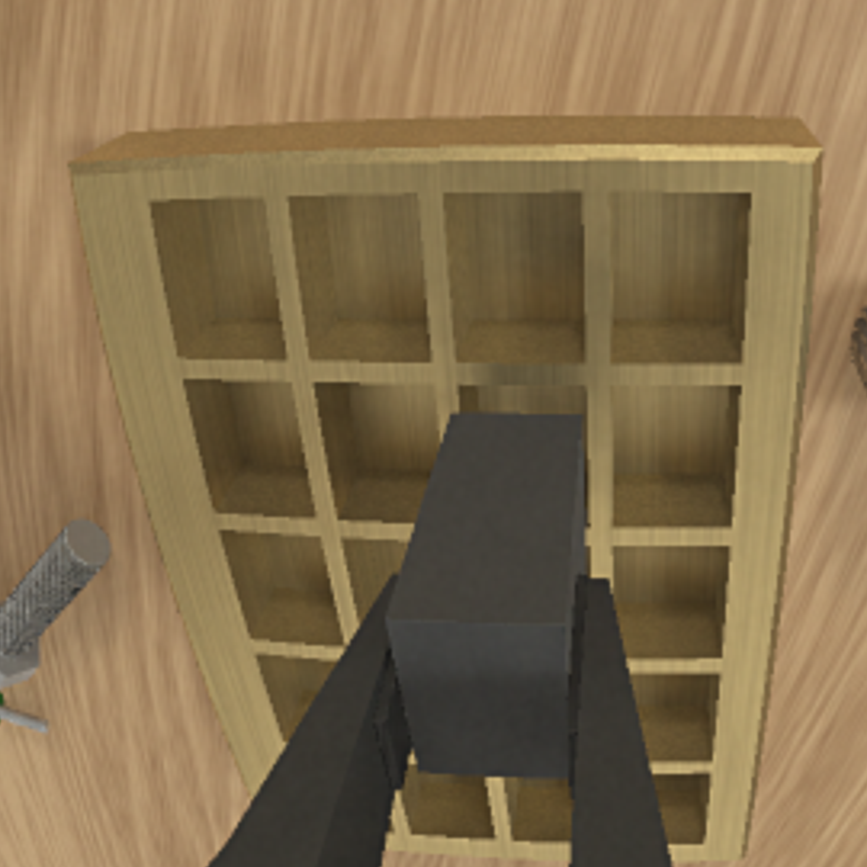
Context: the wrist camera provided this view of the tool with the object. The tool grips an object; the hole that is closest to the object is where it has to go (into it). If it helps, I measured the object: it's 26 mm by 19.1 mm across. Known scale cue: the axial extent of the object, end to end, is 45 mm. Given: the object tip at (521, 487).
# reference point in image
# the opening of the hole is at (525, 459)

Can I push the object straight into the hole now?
Yes. It's lined up and straight, so slide it straight in.

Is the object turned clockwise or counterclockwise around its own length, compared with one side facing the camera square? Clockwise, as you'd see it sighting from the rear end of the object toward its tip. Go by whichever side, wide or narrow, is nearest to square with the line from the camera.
counterclockwise

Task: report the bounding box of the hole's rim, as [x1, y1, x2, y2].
[457, 384, 590, 528]

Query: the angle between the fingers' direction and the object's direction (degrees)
0

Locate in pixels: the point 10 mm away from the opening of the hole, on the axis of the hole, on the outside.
(519, 495)

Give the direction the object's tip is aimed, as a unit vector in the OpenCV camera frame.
[0.00, -0.39, 0.92]

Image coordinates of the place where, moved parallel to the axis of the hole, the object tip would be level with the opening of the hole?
(526, 459)

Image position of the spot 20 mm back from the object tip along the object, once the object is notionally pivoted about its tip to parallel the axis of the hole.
(506, 571)

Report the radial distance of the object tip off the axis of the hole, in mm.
0
